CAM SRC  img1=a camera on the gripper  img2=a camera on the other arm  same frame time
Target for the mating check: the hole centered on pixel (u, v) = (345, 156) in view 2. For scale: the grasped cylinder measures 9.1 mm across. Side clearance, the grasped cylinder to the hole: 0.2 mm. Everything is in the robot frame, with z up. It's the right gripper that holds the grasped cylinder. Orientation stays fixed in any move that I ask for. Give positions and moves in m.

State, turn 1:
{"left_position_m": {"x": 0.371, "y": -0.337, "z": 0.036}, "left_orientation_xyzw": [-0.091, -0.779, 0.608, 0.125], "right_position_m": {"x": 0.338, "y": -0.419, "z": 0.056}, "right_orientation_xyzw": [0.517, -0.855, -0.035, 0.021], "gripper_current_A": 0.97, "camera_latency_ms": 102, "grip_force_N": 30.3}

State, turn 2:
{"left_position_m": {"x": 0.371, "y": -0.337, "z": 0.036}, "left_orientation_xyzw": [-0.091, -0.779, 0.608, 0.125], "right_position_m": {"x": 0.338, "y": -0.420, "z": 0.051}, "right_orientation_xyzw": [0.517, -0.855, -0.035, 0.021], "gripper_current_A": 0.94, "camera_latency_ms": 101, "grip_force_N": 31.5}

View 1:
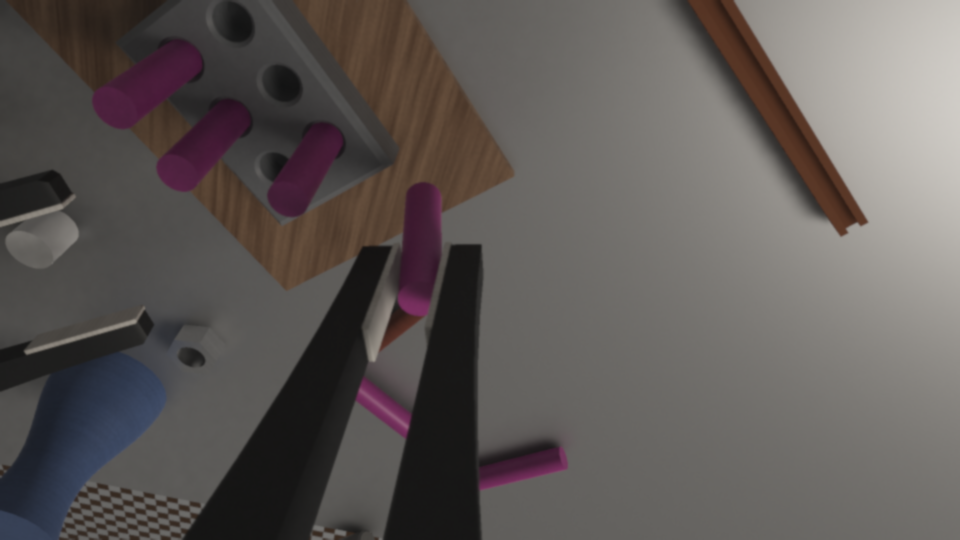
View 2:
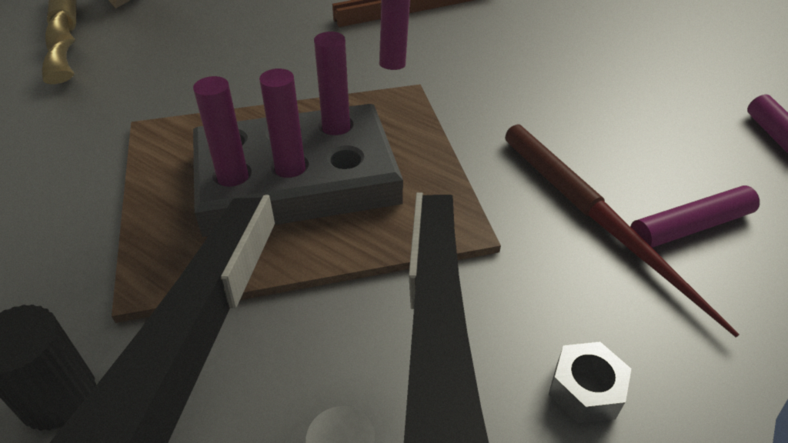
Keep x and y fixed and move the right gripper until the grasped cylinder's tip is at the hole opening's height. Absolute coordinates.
{"x": 0.338, "y": -0.420, "z": 0.042}
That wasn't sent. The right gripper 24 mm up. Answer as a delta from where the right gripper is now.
{"x": 0.000, "y": 0.000, "z": 0.024}
